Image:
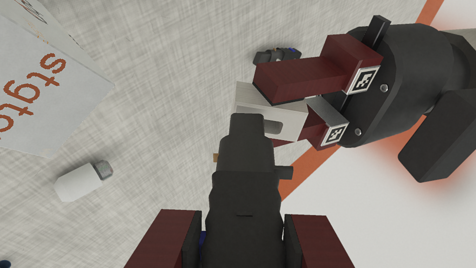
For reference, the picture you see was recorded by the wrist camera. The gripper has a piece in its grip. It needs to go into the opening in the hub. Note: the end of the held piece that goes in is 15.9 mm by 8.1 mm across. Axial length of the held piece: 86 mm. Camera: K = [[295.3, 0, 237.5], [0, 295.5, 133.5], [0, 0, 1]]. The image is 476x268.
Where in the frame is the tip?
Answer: [247, 119]
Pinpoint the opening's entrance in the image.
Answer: [266, 126]
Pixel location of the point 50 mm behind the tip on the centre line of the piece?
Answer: [244, 202]
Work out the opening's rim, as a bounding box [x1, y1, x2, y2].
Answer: [248, 117, 284, 135]
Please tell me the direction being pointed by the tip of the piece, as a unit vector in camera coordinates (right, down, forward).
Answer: [0.04, -0.61, 0.79]
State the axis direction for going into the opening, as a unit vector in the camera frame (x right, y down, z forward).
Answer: [0.04, -0.67, 0.74]
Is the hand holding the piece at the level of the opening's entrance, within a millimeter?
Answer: no
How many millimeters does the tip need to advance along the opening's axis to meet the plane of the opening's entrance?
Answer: 7 mm
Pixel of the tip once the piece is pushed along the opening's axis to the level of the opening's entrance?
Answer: [247, 111]
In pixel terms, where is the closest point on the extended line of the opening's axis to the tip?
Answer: [266, 135]
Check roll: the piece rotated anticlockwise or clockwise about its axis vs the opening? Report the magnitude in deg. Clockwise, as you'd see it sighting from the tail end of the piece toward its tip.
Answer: anticlockwise, 9°
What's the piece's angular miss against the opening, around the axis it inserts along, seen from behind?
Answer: 9 degrees counterclockwise
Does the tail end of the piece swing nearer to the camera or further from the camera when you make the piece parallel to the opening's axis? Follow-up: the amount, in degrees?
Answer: further, 4°
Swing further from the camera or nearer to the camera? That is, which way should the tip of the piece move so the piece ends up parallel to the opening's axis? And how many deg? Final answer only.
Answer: nearer, 4°
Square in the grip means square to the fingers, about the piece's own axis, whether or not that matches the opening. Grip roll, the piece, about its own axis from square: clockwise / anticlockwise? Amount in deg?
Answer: 0°
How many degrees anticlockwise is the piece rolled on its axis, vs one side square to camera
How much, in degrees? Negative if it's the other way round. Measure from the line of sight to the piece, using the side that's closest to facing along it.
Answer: 0
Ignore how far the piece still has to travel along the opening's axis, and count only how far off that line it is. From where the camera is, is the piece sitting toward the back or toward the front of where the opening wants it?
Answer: front
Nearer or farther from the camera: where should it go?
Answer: farther
